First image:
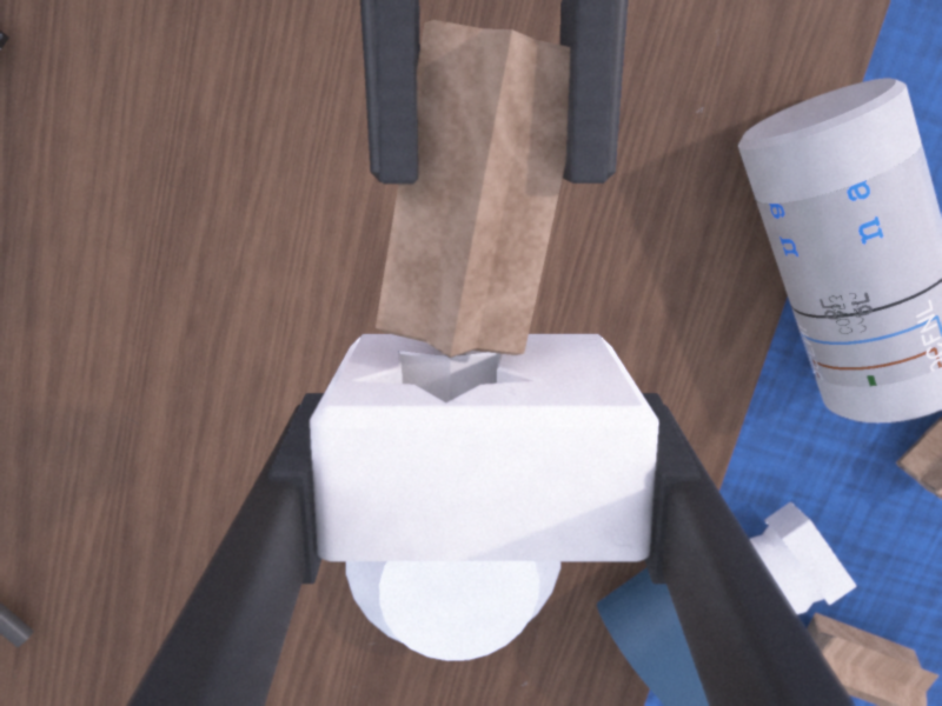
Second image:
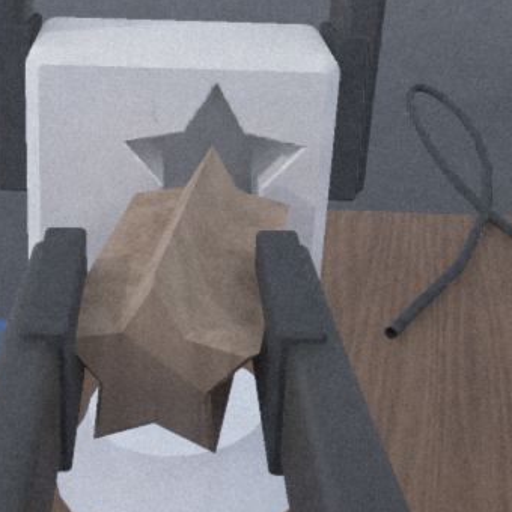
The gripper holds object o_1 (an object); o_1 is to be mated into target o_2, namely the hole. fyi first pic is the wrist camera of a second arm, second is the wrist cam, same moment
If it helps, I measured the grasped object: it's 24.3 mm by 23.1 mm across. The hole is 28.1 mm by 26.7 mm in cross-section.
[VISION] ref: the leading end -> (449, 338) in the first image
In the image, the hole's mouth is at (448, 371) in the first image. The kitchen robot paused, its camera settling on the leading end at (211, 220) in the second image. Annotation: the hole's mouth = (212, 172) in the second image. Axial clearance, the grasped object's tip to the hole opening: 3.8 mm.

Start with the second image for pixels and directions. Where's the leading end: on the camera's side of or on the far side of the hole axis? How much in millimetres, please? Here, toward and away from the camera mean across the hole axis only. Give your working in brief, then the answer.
The second image: leading end at (211, 220), hole at (212, 172)
The first image: leading end at (449, 338), hole at (448, 371)
Let g be the gap along the axis, d the offset away from the second image's camera, and s the offset to the right in the second image
s ≈ -1.0 mm
In the second image it looks 7.5 mm out along the axis: 0.36 g + 0.93 d + 0.01 s = 7.5
In the first image it looks 5.5 mm out along the axis: 0.96 g + 0.29 d - 0.04 s = 5.5
Solving: g = 3.7 mm, d = 6.7 mm
=> 6.7 mm to the far side

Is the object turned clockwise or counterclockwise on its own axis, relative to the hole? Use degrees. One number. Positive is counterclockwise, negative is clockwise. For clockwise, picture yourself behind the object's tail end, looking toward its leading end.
+1

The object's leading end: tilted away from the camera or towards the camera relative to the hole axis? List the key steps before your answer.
Leading end at (211, 220)
30 mm back along its center line: (178, 306)
If it were straight, that would be at (221, 312)
The difference has a component of 8.1 px towards the camera
At about 6.74 px/mm, that's 8.1 / 6.74 = 1.2 mm
Its tail end leans asin(1.2 / 30) = 2° that way, so its leading end points away from the camera
=> Away

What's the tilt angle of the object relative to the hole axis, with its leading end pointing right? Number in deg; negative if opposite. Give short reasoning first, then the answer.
Leading end at (211, 220)
30 mm back along its center line: (178, 306)
If it were straight, that would be at (221, 312)
The difference has a component of 41.4 px left
At about 7.6 px/mm, that's 41.4 / 7.6 = 5.4 mm
Its tail end leans asin(5.4 / 30) = 10° that way, so its leading end points right
=> +10
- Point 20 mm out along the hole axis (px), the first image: (447, 245)
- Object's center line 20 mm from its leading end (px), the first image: (472, 218)
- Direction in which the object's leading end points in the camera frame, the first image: [-0.19, 0.94, 0.27]
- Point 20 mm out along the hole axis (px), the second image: (218, 223)
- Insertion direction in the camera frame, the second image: [0.01, -0.37, 0.93]
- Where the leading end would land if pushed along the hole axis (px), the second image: (210, 211)
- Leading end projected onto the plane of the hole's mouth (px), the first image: (449, 360)
